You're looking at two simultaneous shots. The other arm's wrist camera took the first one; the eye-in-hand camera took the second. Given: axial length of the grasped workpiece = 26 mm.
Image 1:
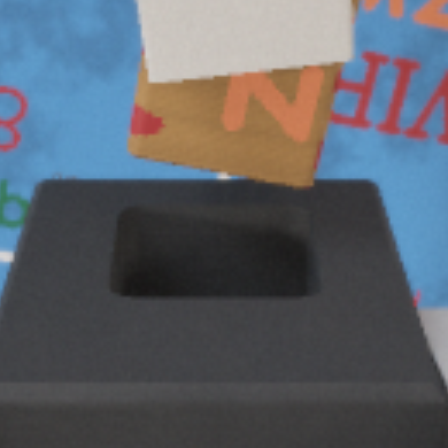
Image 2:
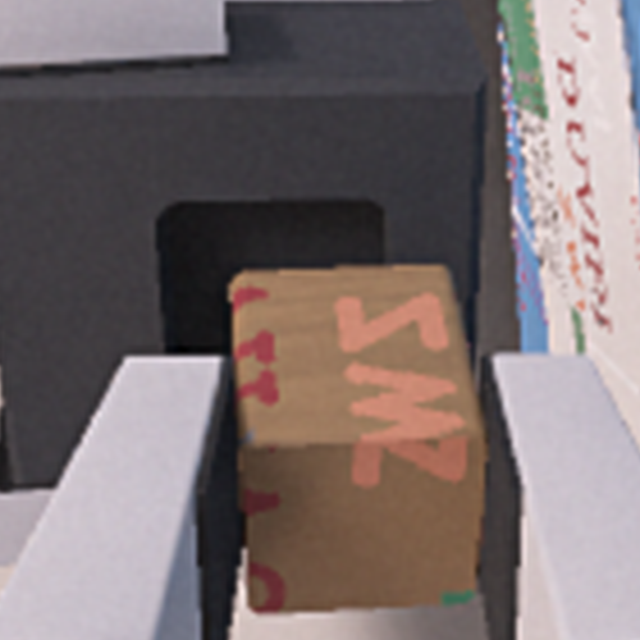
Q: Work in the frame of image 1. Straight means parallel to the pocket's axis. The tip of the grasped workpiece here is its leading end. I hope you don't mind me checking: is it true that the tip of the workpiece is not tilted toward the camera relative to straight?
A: No
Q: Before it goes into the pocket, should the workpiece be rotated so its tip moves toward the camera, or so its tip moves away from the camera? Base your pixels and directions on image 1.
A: It should be rotated so its tip moves away from the camera.
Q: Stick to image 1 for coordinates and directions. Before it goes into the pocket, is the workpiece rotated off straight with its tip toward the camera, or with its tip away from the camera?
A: It's rotated with its tip toward the camera.
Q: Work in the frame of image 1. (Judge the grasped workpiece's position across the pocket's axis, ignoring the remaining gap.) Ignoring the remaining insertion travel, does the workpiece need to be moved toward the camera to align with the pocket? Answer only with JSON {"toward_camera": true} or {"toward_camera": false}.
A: {"toward_camera": true}
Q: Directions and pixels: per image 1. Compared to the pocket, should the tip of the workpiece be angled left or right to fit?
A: Right.
